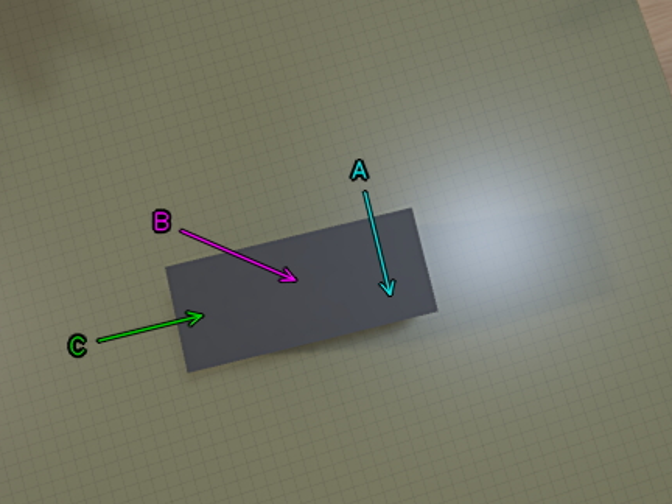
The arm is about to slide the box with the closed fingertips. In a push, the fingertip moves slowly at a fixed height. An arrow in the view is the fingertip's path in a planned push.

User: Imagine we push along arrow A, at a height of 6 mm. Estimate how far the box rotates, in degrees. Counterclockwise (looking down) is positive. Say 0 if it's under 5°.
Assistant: -30
